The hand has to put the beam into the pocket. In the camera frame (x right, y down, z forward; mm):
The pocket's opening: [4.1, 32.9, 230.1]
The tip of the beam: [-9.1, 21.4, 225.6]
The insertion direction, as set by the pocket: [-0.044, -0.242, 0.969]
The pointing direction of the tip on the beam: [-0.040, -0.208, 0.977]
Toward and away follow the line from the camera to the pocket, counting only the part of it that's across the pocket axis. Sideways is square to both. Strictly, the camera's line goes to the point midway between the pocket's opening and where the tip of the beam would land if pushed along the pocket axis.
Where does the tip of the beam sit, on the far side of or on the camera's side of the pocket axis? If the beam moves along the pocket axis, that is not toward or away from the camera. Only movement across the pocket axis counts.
camera's side
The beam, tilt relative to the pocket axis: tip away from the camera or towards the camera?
away
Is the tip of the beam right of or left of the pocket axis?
left
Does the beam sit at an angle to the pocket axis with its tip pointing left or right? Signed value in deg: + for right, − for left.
0
